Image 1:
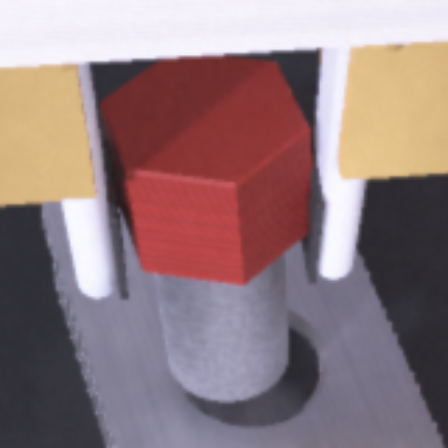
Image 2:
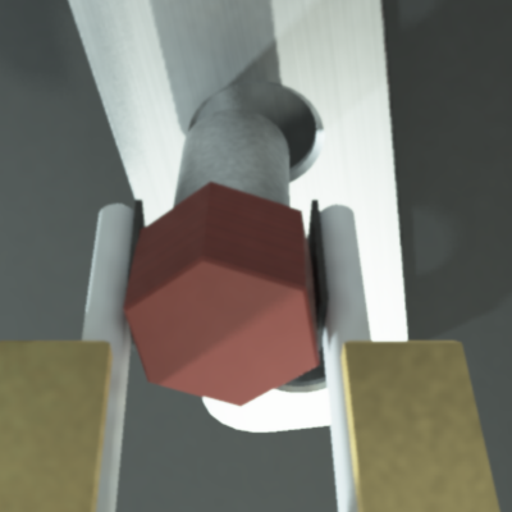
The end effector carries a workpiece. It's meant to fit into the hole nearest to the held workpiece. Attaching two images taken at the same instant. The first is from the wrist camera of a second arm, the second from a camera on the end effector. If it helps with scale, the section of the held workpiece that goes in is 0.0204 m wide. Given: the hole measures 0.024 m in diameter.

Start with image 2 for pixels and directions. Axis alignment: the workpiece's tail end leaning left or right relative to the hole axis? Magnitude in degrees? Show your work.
Tip at (235, 150)
50 mm back along its center line: (223, 330)
If it were straight, that would be at (238, 354)
The difference has a component of 13.8 px left
At about 6.83 px/mm, that's 13.8 / 6.83 = 2.0 mm
Its tail end leans asin(2.0 / 50) = 2° that way, so its tip points right
Answer: 2° left
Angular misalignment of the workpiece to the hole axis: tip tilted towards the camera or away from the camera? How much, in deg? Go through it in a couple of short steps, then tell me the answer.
Tip at (235, 150)
50 mm back along its center line: (223, 330)
If it were straight, that would be at (238, 354)
The difference has a component of 22.3 px towards the camera
At about 4.48 px/mm, that's 22.3 / 4.48 = 5.0 mm
Its tail end leans asin(5.0 / 50) = 6° that way, so its tip points away from the camera
Answer: 6° away
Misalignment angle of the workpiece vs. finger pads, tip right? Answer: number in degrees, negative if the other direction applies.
3
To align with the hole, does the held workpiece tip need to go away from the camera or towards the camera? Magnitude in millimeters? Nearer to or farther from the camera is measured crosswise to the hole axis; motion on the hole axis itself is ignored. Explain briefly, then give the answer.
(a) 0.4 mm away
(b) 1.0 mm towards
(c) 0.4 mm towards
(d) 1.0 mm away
Image 2: tip at (235, 150), hole at (255, 138)
Image 1: tip at (229, 362), hole at (251, 362)
Let g be the gap along the axis, d the offset away from image 2's camera, and s the offset to the right in image 2
s ≈ -4.0 mm
In image 2 it looks 2.1 mm out along the axis: 0.59 g + 0.81 d + 0.02 s = 2.1
In image 1 it looks 0.0 mm out along the axis: 0.58 g - 0.81 d + 0.13 s = 0.0
Solving: g = 2.3 mm, d = 1.0 mm
Answer: b
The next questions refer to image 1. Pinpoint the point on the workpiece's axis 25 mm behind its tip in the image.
(218, 255)
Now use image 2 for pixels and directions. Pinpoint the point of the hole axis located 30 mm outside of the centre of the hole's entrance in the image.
(260, 245)
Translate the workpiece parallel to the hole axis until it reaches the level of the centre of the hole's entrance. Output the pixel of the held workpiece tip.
(235, 143)
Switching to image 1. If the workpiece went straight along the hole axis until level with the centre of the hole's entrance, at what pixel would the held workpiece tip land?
(229, 369)
